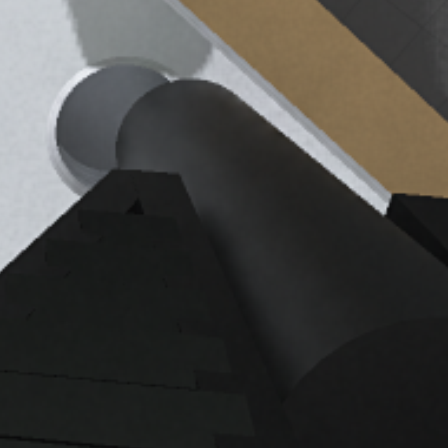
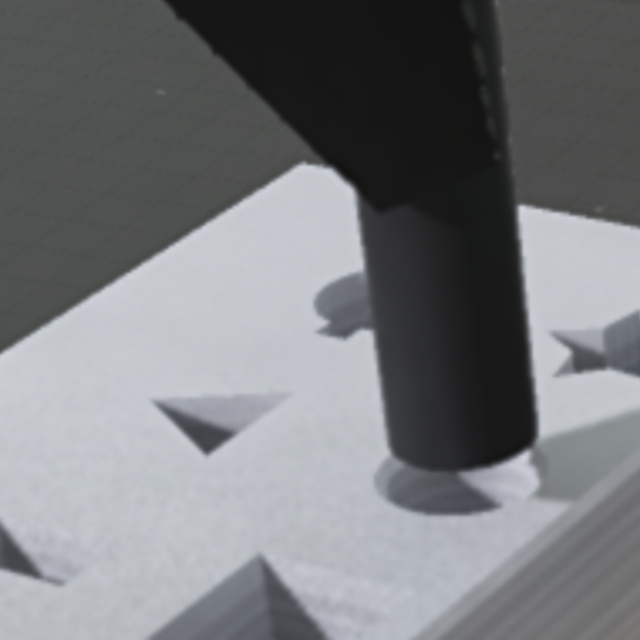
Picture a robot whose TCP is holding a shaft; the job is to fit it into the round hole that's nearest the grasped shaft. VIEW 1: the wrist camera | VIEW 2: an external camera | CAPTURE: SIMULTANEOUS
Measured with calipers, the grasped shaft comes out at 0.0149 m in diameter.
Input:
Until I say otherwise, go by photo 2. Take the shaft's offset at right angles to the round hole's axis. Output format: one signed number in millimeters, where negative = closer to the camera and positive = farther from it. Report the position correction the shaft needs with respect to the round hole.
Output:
5.5

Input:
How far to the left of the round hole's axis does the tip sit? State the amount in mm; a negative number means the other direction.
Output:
-0.6

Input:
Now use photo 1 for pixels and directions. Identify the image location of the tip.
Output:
(187, 148)

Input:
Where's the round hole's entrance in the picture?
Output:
(125, 134)

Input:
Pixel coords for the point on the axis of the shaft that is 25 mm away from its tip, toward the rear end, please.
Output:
(247, 228)

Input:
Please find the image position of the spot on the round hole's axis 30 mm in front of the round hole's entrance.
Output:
(171, 221)

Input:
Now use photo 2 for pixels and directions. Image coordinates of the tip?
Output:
(463, 435)

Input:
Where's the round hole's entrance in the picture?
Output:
(461, 473)

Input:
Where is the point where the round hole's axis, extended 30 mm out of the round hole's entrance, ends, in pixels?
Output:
(429, 189)

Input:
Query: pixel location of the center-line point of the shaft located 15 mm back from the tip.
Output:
(447, 293)

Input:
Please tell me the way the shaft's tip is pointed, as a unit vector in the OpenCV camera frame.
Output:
[0.05, 0.80, 0.59]

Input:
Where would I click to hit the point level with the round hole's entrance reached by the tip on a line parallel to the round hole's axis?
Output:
(470, 498)

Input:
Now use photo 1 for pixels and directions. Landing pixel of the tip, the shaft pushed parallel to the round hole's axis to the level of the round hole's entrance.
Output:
(175, 133)
